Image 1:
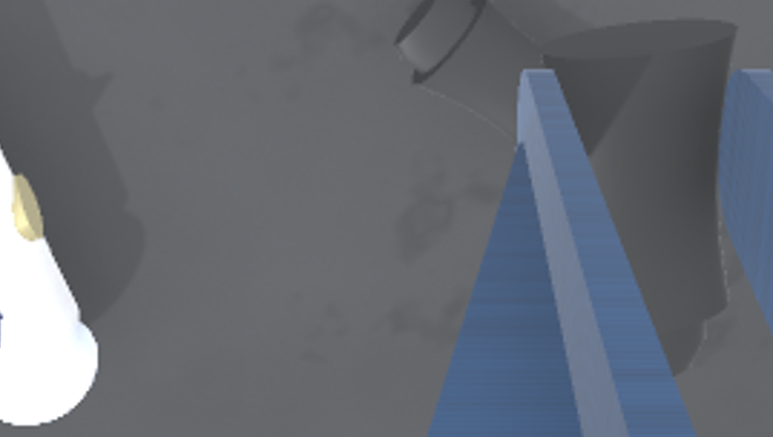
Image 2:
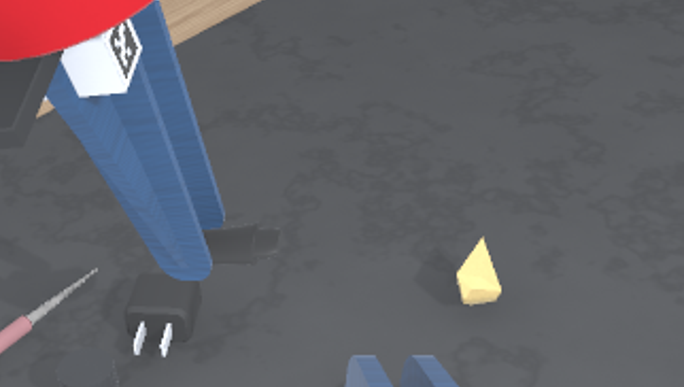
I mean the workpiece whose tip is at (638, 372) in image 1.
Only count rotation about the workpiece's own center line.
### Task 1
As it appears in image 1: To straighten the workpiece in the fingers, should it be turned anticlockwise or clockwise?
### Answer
Clockwise

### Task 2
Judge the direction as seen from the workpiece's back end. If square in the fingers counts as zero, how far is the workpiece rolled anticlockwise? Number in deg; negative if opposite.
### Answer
13

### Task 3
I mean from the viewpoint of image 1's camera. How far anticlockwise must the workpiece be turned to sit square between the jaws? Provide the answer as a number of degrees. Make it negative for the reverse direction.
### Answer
-13
